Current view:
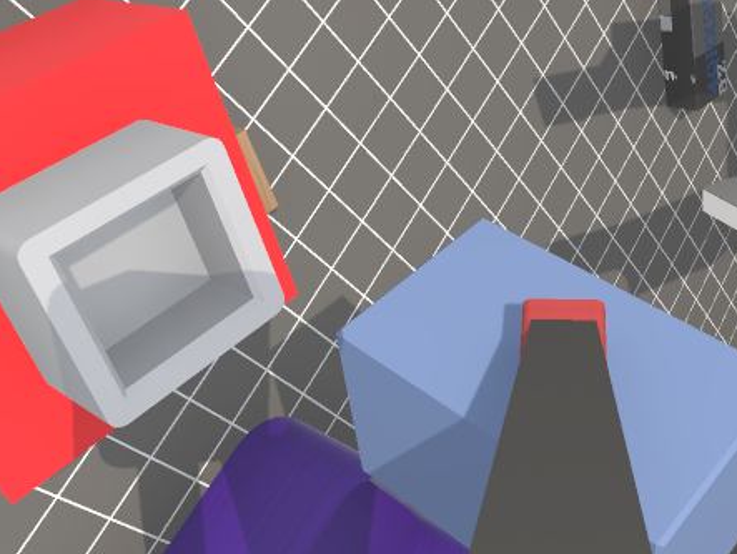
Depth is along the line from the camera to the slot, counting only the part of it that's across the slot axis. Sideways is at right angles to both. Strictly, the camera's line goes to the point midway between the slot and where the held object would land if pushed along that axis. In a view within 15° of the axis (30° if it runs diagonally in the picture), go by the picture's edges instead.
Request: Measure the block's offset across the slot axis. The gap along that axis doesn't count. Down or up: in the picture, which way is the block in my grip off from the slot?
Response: up
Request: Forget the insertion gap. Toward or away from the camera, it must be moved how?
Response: Away from the camera
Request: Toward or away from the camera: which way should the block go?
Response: Away from the camera
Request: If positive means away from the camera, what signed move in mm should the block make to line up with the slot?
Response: +5.7 mm
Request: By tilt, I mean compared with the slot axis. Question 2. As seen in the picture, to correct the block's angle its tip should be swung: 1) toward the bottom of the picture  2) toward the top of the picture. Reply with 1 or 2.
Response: 1
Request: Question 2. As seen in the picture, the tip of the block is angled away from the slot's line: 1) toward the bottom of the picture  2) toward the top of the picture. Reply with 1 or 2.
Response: 2
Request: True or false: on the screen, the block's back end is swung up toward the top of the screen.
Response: False
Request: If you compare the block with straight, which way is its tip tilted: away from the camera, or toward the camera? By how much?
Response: Toward the camera, 11 degrees
